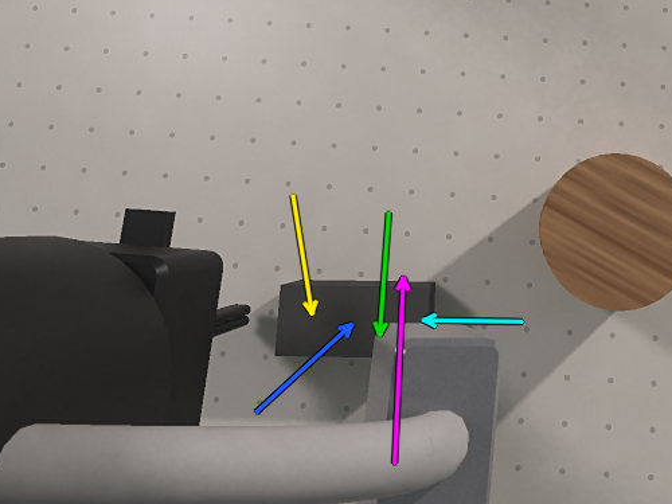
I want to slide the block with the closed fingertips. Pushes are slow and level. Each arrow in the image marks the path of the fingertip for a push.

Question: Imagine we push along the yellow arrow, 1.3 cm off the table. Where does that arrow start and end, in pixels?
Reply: From [293, 196] to [312, 313]

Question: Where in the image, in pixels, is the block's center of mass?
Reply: [359, 317]

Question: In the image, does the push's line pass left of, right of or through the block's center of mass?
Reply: Left of it

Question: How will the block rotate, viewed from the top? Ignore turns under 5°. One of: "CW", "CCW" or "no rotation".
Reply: CCW
